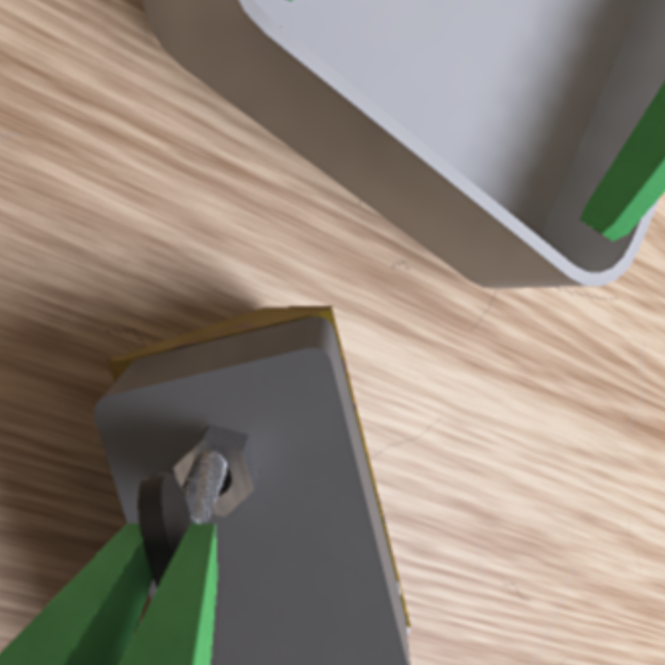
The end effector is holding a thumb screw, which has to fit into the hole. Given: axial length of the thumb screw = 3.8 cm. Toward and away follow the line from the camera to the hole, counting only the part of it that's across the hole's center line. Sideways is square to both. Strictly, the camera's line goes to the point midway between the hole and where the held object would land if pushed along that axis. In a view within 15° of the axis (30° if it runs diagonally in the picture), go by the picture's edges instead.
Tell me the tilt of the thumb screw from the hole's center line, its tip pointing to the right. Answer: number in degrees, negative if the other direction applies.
0

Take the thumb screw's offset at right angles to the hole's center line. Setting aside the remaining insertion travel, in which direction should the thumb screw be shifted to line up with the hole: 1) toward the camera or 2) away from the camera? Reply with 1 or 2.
2

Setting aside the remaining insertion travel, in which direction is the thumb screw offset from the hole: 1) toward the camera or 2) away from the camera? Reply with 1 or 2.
1

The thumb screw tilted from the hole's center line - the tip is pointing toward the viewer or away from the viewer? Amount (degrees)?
3° toward

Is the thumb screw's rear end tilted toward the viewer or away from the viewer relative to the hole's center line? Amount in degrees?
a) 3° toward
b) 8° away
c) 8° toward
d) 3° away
d

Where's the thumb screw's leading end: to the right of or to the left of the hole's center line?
Left

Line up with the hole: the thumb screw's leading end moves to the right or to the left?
Right
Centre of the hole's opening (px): (213, 479)
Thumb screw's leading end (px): (210, 466)
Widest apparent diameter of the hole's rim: 37 px
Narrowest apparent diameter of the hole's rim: 35 px
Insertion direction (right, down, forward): [-0.02, -0.29, 0.96]

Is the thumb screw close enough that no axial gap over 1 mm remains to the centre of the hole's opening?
Yes
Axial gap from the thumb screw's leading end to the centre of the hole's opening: 0.4 mm
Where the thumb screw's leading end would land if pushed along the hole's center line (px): (210, 465)
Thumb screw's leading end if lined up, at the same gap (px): (213, 480)
